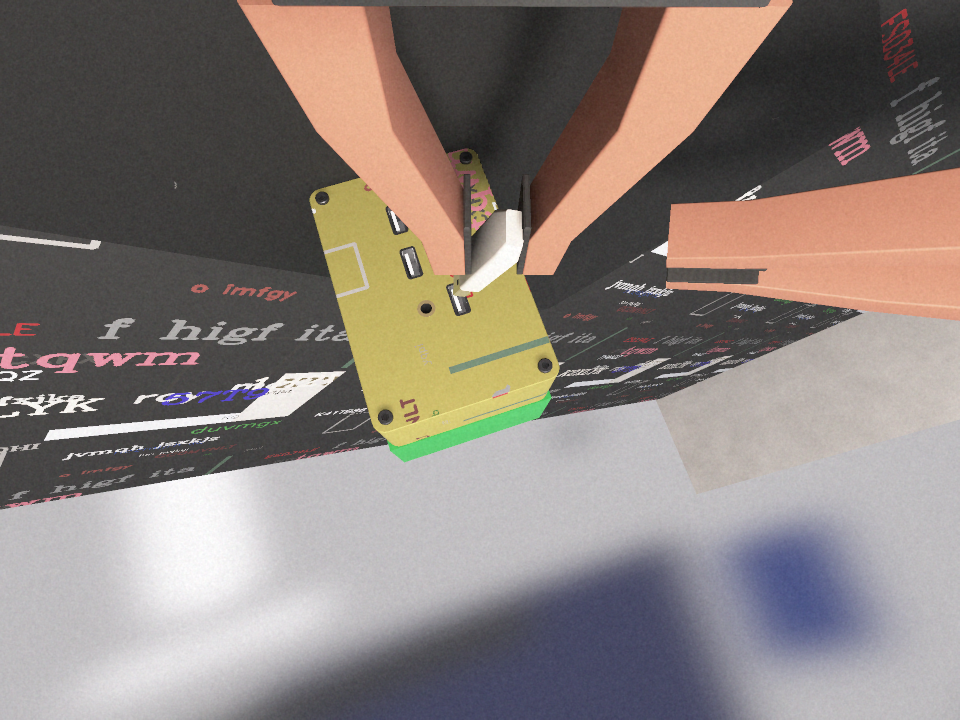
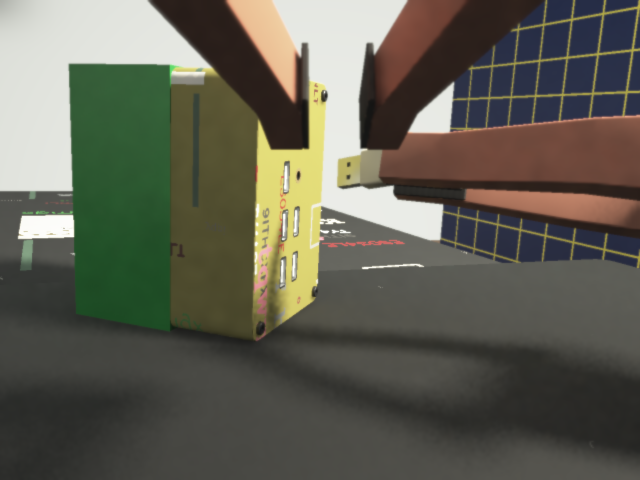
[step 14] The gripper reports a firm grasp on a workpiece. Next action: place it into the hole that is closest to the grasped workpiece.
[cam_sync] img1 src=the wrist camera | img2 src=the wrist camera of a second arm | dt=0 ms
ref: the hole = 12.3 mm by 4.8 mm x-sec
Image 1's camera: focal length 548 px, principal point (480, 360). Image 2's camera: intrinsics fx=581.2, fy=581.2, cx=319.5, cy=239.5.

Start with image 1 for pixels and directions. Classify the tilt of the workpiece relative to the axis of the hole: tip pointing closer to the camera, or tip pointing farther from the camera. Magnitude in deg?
farther, 9°

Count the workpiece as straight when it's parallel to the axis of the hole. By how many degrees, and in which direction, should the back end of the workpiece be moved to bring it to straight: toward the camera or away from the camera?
9°, away from the camera

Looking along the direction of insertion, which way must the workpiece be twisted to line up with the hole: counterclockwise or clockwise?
counterclockwise

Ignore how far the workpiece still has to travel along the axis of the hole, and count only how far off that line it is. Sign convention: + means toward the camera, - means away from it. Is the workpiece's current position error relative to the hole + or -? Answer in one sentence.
The error is +.

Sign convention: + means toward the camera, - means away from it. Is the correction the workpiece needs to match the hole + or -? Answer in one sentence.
The correction is -.

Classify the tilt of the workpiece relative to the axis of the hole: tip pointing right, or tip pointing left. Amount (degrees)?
left, 18°

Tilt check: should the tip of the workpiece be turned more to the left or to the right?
right
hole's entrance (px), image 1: (458, 298)
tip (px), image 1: (459, 279)
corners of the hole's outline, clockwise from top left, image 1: (447, 286), (459, 283), (469, 310), (457, 314)
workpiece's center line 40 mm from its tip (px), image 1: (501, 240)
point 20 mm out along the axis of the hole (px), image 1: (456, 277)
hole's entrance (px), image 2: (286, 177)
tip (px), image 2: (340, 174)
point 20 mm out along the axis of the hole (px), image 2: (330, 180)
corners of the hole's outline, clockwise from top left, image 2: (284, 163), (289, 162), (288, 191), (283, 192)
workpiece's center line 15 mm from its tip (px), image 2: (371, 168)
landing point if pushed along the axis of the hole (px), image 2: (286, 170)
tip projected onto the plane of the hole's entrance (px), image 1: (461, 305)

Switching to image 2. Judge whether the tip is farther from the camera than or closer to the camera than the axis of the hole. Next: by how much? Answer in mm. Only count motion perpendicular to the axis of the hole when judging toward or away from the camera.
closer, 0.4 mm

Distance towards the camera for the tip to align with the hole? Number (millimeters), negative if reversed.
-0.4
